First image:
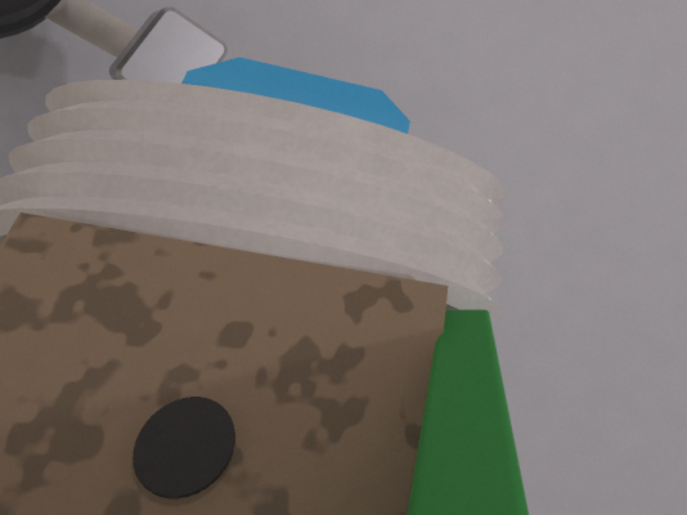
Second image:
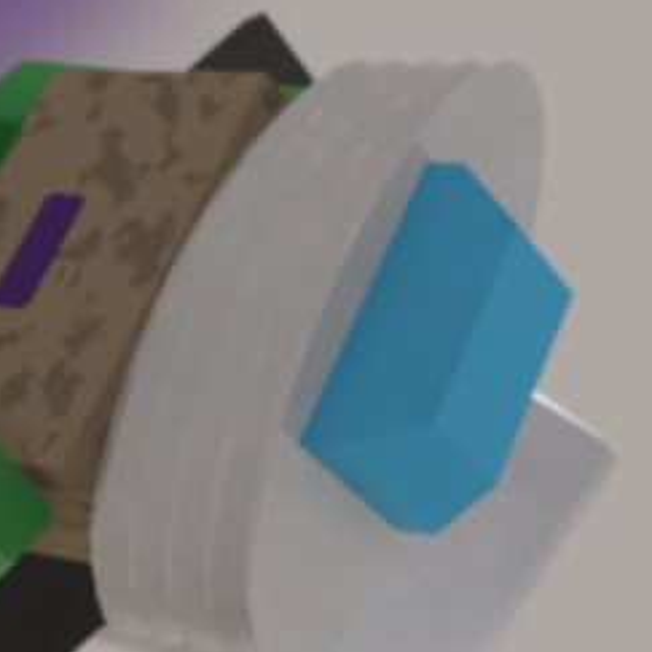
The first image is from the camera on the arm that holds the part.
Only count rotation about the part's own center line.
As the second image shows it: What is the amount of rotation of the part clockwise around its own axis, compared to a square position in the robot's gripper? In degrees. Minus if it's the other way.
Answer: -19
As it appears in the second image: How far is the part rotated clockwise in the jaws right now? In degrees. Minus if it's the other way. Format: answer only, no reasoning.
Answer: -19
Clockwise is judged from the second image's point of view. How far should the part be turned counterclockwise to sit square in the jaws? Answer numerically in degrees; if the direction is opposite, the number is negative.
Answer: -19
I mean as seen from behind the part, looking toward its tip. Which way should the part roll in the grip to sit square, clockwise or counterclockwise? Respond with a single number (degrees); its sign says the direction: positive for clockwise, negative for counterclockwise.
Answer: -19
